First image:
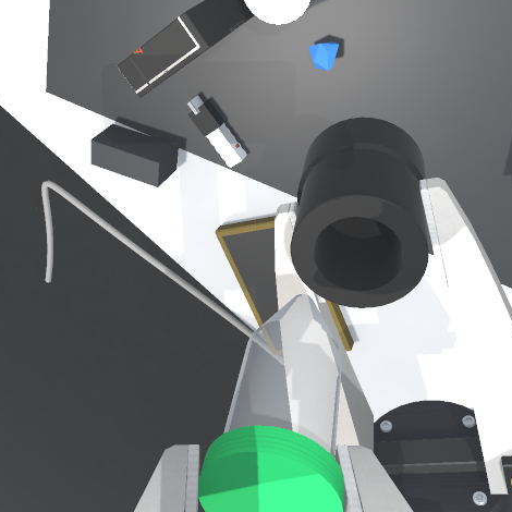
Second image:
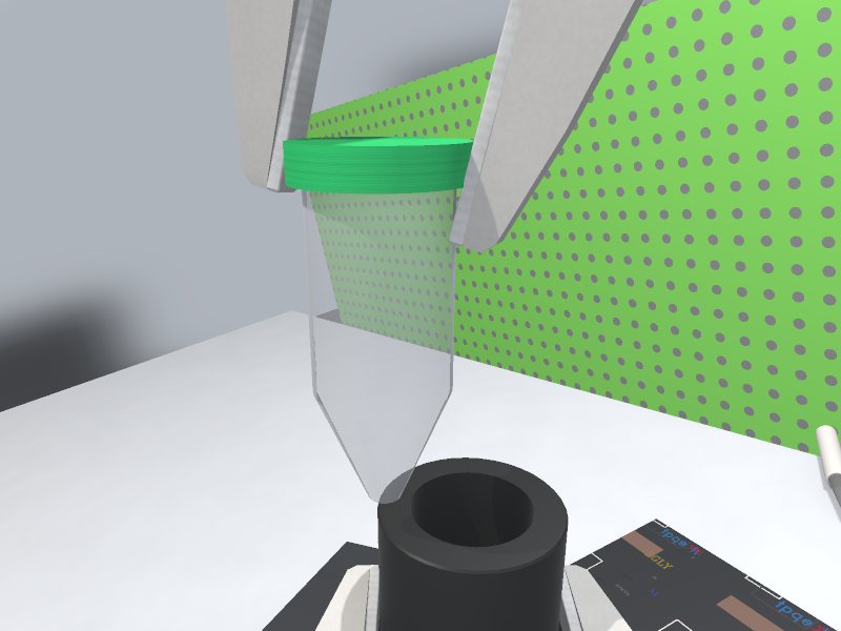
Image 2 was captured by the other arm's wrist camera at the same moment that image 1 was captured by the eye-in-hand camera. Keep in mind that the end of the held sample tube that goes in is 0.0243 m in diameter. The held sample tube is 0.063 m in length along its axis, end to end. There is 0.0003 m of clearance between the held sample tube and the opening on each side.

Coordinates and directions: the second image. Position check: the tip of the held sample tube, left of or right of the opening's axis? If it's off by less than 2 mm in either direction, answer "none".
Left

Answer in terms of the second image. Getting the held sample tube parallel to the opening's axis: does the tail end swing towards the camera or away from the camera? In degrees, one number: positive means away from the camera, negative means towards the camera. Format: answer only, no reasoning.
0

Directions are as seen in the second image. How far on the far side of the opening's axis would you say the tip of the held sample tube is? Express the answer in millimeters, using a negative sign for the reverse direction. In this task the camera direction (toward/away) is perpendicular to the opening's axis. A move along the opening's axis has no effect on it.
-8

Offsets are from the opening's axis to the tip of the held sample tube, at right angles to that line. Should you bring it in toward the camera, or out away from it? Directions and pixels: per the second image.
Out away from it

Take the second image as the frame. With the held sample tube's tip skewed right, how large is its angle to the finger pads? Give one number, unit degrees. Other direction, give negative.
12
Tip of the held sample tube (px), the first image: [303, 302]
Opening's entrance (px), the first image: [357, 255]
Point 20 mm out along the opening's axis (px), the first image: [355, 299]
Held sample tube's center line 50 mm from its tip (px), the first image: [277, 448]
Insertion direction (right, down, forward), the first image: [0.20, -0.47, 0.86]
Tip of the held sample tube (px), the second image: [384, 493]
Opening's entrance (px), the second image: [471, 506]
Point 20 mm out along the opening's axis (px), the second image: [474, 416]
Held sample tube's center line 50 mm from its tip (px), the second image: [380, 225]
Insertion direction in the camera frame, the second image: [0.00, 0.95, 0.31]
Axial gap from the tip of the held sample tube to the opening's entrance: 8 mm
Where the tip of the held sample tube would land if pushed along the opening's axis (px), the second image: [385, 530]
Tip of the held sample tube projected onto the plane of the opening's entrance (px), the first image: [306, 285]

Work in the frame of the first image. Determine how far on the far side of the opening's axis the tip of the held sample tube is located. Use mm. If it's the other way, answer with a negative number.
13

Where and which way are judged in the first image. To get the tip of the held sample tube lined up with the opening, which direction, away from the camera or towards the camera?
Towards
